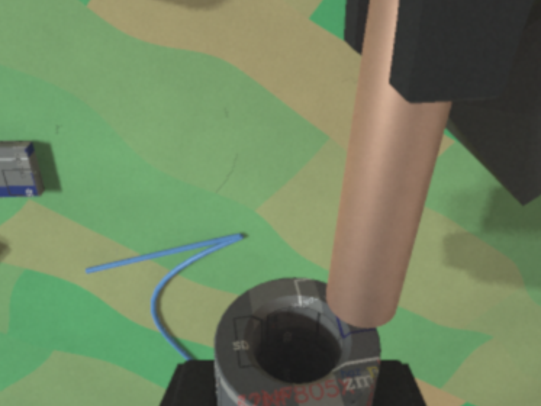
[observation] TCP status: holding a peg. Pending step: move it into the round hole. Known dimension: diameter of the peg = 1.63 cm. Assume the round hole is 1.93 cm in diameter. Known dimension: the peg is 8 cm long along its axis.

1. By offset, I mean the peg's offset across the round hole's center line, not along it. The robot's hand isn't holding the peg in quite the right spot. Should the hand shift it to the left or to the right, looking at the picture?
It should shift it to the left.
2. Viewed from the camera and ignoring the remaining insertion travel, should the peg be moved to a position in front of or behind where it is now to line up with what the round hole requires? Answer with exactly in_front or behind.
in_front
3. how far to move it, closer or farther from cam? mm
closer, 12.0 mm
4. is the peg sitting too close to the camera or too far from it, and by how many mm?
too far from the camera, 12.0 mm
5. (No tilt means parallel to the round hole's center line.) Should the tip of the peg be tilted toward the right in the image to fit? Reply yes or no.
yes
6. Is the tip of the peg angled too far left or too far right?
Too far left
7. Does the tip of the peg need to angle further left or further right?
Further right
